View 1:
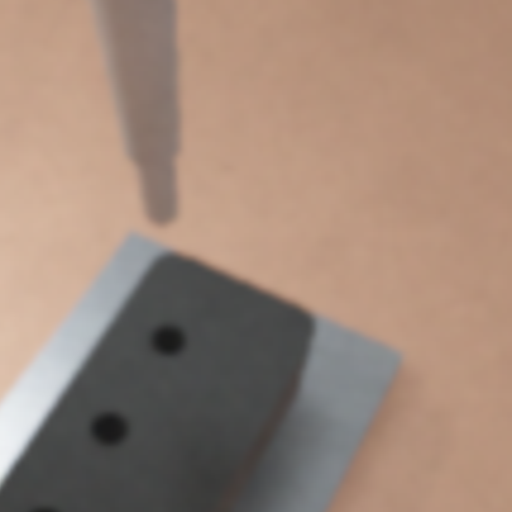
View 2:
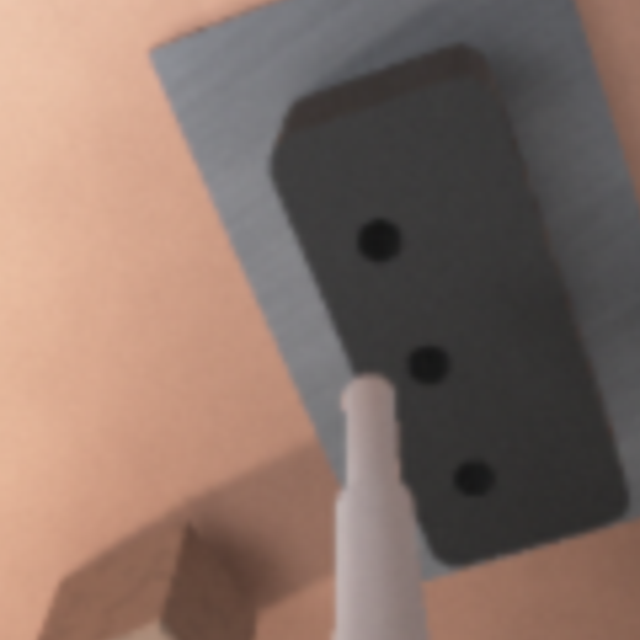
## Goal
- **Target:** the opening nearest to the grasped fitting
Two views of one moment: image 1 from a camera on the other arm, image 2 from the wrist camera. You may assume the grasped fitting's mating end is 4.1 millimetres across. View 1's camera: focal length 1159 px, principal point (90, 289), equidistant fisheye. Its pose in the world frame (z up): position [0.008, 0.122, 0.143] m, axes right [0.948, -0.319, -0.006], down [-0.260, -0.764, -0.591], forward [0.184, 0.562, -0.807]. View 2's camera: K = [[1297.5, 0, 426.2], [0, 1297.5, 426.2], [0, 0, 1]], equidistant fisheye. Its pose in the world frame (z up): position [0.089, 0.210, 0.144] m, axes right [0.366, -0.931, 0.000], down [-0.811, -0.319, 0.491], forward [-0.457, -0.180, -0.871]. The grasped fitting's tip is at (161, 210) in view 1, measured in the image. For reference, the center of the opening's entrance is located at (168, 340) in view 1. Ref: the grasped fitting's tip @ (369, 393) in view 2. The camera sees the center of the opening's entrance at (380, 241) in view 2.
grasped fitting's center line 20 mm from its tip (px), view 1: (147, 105)
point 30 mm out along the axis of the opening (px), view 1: (181, 186)
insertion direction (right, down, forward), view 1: [0.01, 0.59, 0.81]
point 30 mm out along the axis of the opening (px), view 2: (368, 374)
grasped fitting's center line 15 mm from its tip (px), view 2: (375, 519)
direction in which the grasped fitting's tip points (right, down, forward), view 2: [-0.06, -0.65, 0.75]
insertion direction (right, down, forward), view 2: [0.00, -0.49, 0.87]
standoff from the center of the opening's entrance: 28.0 mm
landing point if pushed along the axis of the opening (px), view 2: (380, 267)
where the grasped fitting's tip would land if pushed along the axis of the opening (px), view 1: (151, 351)
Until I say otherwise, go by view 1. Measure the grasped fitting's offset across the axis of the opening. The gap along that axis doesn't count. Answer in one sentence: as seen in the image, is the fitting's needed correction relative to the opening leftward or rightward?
Its needed correction is rightward.
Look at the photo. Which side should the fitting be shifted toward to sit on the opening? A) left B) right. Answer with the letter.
B
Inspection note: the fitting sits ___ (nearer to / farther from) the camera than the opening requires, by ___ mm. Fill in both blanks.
Nearer to, 2.0 mm
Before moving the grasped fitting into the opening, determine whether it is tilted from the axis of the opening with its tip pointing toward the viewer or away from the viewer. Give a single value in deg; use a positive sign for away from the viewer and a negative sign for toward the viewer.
10.9
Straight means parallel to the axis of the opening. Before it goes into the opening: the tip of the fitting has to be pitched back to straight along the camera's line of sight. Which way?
Toward the lens
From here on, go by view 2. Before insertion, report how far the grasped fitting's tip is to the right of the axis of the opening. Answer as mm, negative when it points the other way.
0.2
